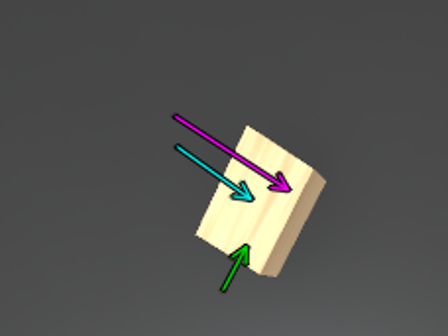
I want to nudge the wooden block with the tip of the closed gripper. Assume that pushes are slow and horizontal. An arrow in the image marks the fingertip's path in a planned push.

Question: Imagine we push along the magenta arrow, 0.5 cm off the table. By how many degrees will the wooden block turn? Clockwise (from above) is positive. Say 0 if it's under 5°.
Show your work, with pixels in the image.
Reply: The push goes from (175, 116) to (287, 189).
In the image, it goes mostly right.
The center of mass is at (263, 206). Projected to the push's height, it's at (267, 209).
The push's line passes above the center of mass.
Pushing right, above the center of mass, turns it clockwise.
Answer: 50
